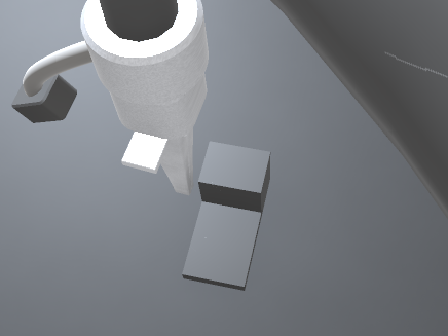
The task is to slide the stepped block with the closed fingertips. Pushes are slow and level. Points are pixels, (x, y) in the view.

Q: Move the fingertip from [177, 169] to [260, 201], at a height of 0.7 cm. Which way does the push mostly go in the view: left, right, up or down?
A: right

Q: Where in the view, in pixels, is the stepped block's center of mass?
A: [232, 197]

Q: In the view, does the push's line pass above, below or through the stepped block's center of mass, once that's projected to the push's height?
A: Above it

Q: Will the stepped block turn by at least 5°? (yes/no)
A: yes
